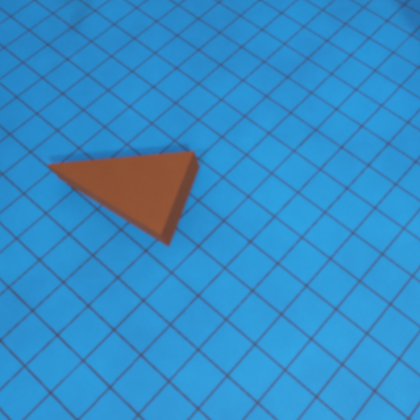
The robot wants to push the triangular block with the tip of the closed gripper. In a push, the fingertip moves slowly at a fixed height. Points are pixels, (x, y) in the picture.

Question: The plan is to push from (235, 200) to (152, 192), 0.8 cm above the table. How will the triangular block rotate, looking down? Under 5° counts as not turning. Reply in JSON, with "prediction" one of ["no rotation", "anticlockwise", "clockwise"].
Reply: {"prediction": "no rotation"}
